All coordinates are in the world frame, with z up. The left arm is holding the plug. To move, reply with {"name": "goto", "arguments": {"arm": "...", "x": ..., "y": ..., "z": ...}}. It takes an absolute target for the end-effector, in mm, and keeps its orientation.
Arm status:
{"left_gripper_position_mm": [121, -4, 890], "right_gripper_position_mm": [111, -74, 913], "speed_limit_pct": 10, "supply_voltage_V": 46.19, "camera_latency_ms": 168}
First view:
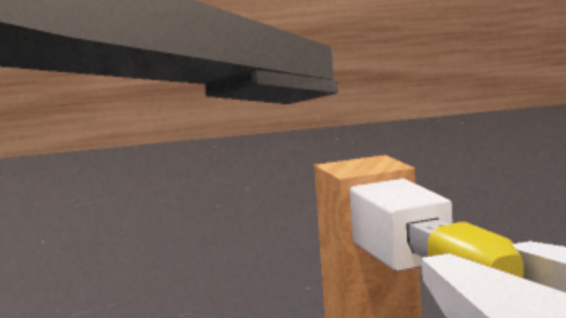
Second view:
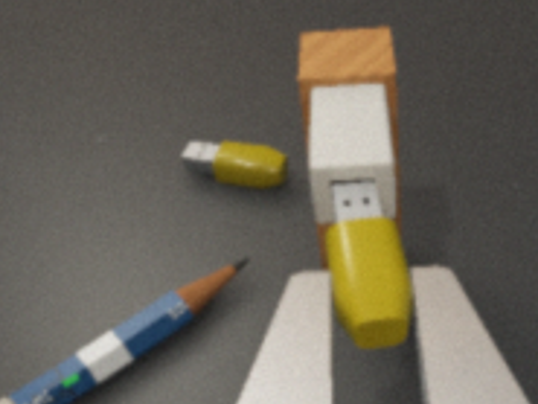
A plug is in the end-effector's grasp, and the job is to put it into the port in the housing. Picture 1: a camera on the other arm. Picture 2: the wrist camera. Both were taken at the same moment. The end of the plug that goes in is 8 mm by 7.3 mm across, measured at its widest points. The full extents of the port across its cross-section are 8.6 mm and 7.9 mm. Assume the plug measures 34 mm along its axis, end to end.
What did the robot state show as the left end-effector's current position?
[121, -4, 890]
